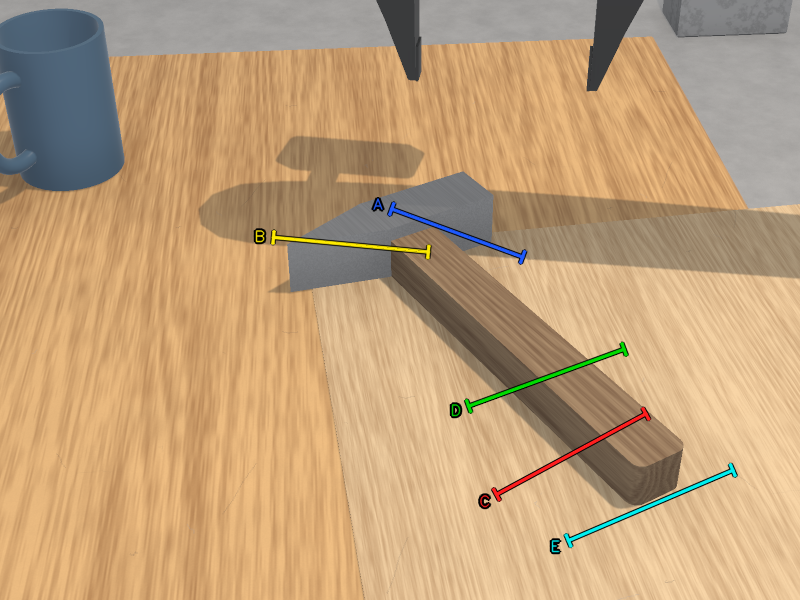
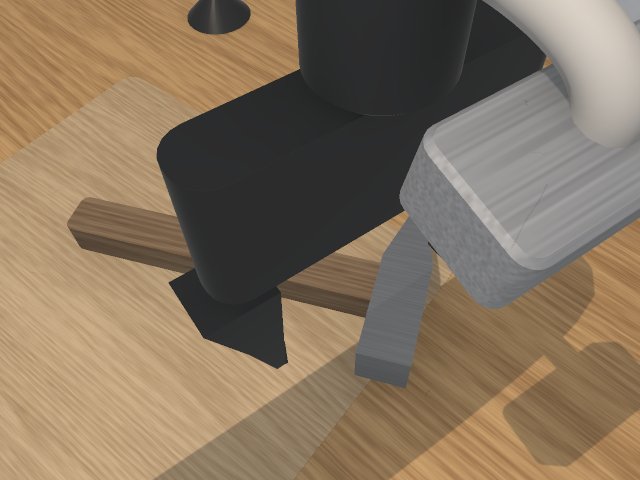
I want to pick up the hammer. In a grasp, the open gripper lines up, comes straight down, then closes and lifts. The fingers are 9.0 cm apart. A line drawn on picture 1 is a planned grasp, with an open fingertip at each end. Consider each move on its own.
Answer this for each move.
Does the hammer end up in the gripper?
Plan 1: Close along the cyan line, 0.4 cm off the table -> No.
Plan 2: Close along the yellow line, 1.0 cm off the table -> No.
